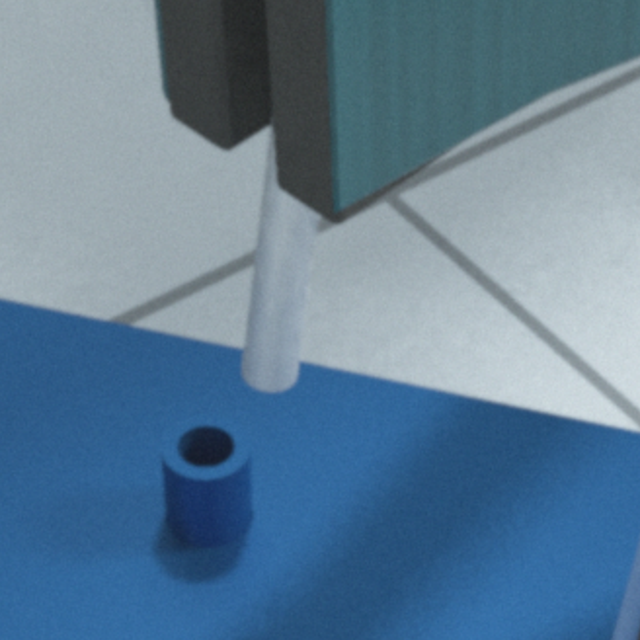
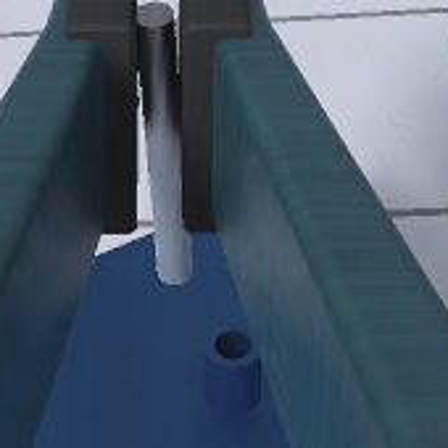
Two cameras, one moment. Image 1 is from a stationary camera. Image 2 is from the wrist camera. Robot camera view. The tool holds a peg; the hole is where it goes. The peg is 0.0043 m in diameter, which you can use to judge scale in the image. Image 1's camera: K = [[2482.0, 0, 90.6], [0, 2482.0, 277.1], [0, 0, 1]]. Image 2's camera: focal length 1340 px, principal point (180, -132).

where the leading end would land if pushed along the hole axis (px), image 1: (271, 489)
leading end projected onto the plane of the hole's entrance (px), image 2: (176, 350)

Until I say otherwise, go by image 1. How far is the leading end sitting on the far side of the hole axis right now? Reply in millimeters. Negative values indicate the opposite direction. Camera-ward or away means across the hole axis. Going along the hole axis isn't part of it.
-4.9

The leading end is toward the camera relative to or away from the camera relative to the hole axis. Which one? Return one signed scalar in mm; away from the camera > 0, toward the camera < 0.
-4.9
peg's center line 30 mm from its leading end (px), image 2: (159, 84)
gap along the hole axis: 13.0 mm
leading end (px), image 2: (175, 271)
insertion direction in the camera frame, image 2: [0.01, 0.90, 0.44]
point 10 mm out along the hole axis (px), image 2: (233, 284)

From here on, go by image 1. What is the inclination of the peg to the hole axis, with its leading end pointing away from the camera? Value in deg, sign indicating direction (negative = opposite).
-2

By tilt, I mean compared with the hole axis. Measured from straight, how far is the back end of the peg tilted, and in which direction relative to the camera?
2°, away from the camera
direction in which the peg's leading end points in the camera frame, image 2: [0.05, 0.84, 0.54]
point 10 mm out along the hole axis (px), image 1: (201, 358)
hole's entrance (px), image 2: (232, 344)
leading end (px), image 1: (269, 372)

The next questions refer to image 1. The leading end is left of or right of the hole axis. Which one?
right
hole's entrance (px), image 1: (205, 446)
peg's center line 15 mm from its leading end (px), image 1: (288, 220)

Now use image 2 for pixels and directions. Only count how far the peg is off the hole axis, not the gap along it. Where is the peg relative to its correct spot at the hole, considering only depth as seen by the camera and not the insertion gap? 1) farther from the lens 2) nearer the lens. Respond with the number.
2

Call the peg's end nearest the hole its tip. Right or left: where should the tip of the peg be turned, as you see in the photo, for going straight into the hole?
left
